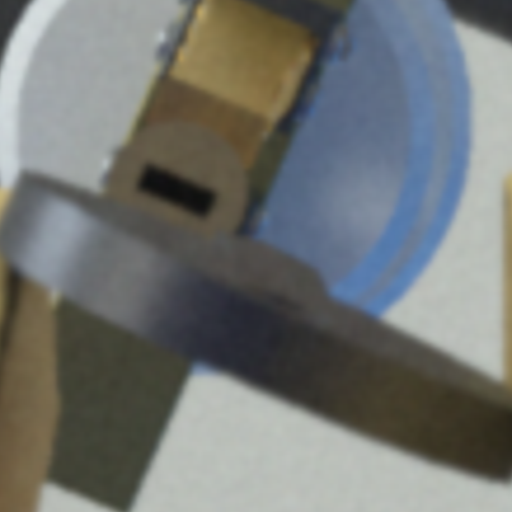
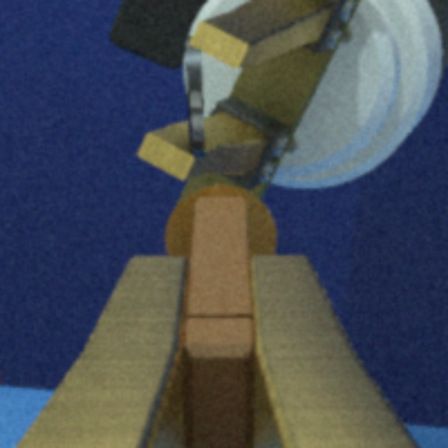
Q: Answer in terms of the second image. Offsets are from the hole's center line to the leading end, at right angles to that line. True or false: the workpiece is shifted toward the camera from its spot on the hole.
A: False

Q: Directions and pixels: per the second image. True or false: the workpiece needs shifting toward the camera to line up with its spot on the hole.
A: True

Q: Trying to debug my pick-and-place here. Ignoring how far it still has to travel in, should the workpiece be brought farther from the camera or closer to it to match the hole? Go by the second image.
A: Closer

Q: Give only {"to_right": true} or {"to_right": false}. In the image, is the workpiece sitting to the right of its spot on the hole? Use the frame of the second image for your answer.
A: {"to_right": false}

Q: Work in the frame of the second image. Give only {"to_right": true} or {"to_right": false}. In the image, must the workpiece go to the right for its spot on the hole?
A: {"to_right": true}

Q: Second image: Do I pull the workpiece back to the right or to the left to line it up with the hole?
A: right

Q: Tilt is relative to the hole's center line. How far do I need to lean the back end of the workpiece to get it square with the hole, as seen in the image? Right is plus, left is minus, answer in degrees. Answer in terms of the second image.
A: 2°

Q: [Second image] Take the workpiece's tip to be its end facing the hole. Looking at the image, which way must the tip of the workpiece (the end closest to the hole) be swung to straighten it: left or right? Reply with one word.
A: left
